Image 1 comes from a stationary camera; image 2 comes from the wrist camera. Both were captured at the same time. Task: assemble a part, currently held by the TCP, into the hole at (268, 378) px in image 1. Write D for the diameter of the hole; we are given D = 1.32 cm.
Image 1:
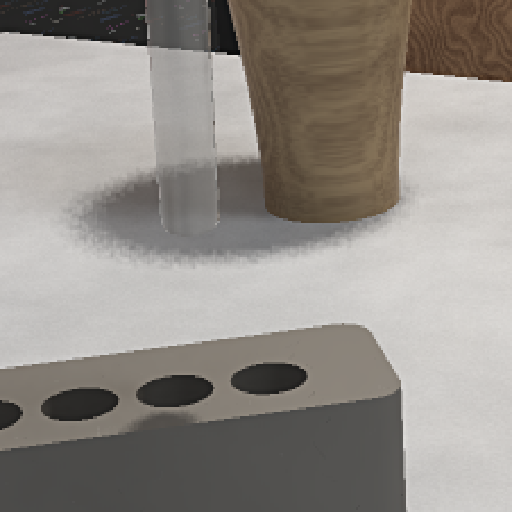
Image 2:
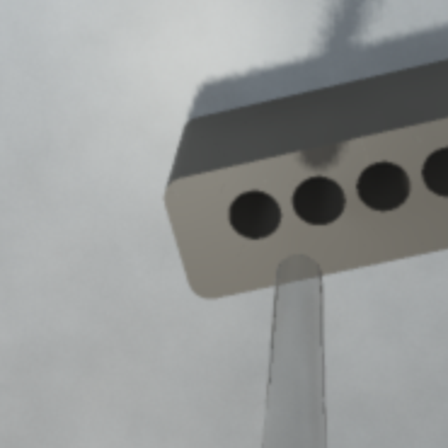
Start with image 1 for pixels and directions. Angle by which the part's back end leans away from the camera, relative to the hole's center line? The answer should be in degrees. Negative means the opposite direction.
-4
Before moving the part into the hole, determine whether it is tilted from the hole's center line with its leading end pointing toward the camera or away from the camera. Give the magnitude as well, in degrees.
4 degrees away
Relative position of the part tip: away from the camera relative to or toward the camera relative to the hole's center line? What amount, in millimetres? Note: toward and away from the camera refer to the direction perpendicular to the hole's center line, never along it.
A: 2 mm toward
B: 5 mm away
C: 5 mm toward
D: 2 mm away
C
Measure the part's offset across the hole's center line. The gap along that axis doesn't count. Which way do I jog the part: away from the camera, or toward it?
away
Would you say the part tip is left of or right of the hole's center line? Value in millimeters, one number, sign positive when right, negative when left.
-11
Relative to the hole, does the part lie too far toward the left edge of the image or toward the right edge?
It lies too far toward the left edge.
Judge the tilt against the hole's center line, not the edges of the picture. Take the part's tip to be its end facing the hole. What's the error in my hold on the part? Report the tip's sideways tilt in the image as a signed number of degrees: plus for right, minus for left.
-2°
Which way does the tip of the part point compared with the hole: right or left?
Left
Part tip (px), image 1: x=190, y=225
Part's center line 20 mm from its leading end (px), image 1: x=183, y=103
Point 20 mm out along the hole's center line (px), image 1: x=260, y=266
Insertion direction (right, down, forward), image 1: [0.07, 0.88, 0.46]
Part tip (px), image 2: x=299, y=274
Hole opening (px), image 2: x=254, y=215
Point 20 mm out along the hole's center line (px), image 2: x=251, y=268
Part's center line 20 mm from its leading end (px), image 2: x=297, y=343
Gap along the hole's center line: 30 mm
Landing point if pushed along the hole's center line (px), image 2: x=295, y=193
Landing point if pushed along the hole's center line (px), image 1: x=207, y=395
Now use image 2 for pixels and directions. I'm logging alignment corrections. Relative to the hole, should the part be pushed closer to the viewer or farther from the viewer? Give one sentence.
It should be pushed farther from the viewer.
